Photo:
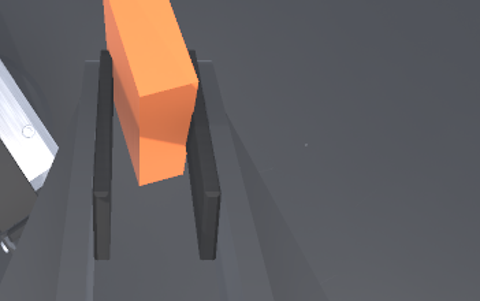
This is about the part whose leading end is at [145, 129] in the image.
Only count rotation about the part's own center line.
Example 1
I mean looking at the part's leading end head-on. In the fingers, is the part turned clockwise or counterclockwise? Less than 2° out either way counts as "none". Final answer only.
clockwise

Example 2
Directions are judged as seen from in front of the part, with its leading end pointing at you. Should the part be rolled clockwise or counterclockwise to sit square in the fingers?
counterclockwise

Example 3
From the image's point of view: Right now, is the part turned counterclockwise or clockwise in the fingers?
counterclockwise
